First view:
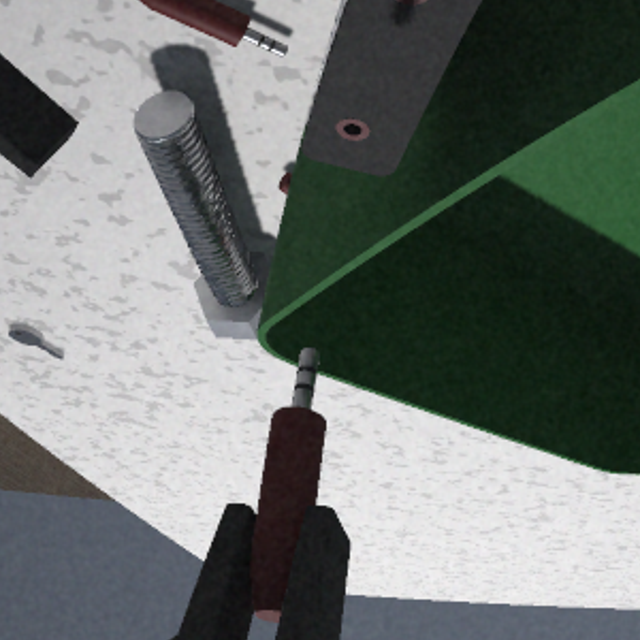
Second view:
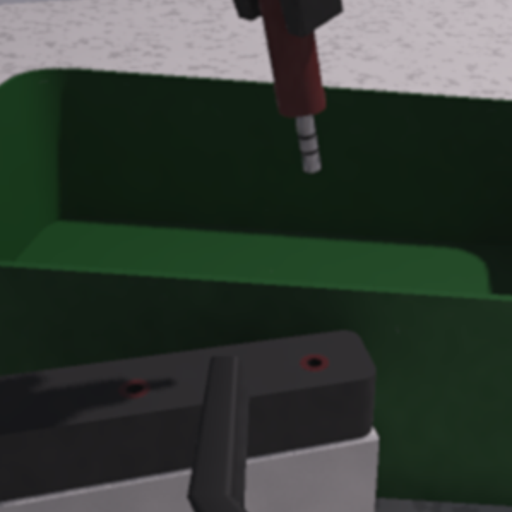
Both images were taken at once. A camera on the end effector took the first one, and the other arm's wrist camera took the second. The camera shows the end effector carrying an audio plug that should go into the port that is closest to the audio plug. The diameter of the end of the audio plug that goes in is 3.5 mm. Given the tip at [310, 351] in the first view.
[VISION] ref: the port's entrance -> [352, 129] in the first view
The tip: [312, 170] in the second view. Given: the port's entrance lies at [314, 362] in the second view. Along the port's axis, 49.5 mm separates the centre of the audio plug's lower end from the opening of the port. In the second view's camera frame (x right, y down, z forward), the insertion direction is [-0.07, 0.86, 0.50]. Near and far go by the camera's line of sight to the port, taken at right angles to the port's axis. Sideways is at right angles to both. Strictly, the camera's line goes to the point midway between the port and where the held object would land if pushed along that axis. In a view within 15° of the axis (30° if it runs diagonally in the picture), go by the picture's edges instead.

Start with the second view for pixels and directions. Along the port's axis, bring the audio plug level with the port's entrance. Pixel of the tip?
[310, 362]
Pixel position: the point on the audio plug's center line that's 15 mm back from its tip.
[301, 102]
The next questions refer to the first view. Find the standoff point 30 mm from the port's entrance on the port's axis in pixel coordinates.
[325, 256]
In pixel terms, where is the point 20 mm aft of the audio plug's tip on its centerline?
[294, 452]
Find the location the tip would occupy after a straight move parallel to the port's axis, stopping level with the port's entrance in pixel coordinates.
[355, 127]
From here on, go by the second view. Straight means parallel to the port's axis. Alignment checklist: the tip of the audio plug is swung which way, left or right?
right
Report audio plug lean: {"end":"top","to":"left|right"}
{"end":"top","to":"left"}
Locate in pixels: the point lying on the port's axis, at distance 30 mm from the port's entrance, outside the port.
[316, 252]
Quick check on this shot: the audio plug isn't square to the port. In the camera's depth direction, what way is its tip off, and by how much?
Away from the camera, 4°
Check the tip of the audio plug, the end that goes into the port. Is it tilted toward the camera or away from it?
Away from it
